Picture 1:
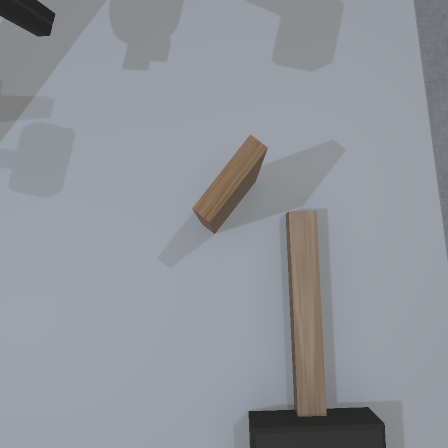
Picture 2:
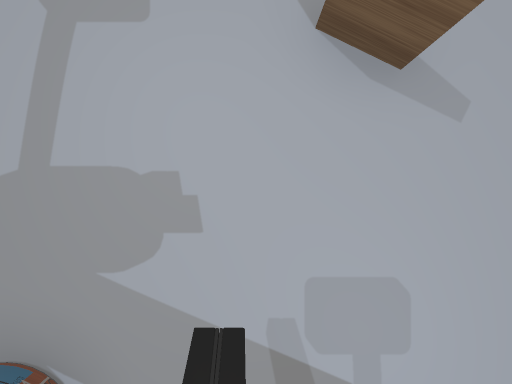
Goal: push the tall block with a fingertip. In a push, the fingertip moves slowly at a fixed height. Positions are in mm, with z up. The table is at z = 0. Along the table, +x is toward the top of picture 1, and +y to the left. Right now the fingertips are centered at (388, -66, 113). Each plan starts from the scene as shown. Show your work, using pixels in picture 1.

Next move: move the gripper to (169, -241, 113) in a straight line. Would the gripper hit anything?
Path of the gripper's tip: (46, 25) to (328, 378)
Height above the table: 113 mm to 113 mm
After 145 mm, a finger hits the tall block at (194, 210).
Answer: Yes.

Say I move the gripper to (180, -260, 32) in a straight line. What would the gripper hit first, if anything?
Path of the gripper's tip: (46, 25) to (332, 339)
Height above the table: 113 mm to 32 mm
After 147 mm, a finger hits the tall block at (205, 206).
Answer: The tall block
